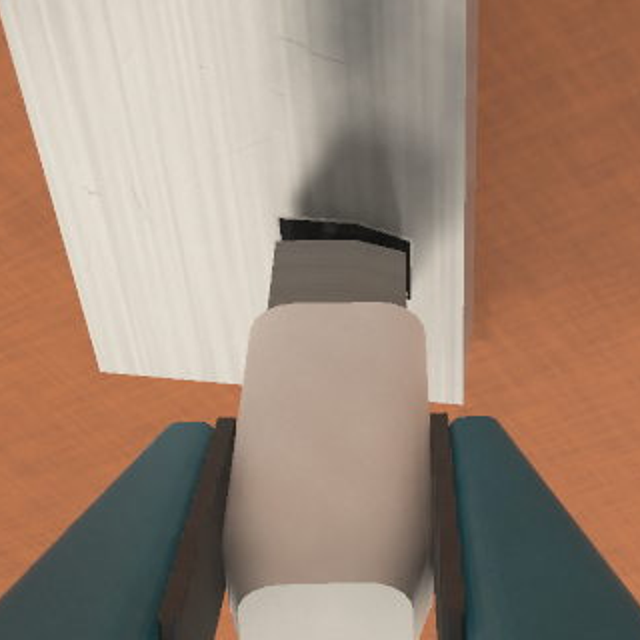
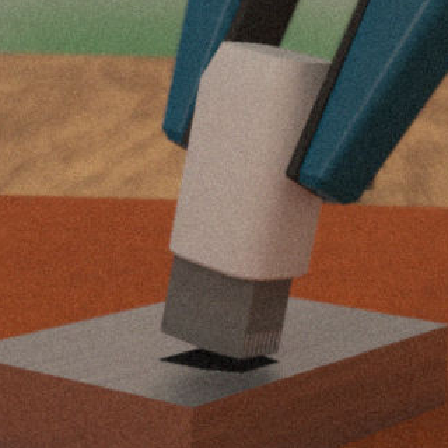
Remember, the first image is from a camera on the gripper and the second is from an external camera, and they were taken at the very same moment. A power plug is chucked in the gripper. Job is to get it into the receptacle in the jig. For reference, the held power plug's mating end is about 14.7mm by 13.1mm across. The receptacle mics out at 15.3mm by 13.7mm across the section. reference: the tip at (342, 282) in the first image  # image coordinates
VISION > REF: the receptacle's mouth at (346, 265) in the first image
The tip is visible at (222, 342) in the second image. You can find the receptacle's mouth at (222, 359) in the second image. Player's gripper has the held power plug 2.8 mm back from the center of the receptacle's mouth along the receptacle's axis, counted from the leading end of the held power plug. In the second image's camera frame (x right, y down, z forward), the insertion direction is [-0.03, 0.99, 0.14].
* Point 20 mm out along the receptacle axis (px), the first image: (313, 396)
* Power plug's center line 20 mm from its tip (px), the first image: (337, 409)
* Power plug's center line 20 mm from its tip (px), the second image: (246, 217)
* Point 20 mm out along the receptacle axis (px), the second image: (224, 232)
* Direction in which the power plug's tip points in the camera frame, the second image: [-0.20, 0.97, 0.17]
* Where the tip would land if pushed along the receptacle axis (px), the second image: (222, 359)
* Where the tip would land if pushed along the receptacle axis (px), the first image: (347, 265)
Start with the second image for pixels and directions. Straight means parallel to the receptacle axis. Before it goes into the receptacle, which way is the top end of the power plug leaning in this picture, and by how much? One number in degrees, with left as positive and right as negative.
-10°
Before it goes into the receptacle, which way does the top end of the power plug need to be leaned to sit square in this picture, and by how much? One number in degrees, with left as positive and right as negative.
10°
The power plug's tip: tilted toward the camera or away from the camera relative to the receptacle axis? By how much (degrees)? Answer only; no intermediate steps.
Away, 2 deg
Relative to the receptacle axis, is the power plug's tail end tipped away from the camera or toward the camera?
Toward
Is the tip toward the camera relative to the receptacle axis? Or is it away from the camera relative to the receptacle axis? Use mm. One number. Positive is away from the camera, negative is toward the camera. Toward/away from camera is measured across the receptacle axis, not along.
0.0
